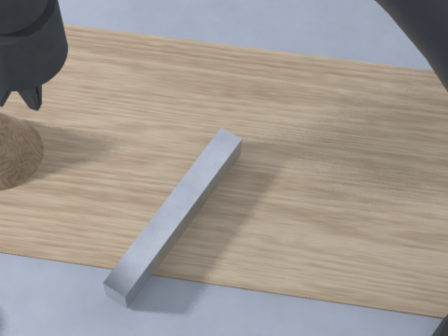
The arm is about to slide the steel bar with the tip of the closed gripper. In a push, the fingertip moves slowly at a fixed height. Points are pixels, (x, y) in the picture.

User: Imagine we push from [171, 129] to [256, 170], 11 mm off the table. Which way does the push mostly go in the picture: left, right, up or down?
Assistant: right

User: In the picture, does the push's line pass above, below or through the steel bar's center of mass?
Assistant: Above it

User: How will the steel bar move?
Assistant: It slides, and turns clockwise by about 25° (seen from above).
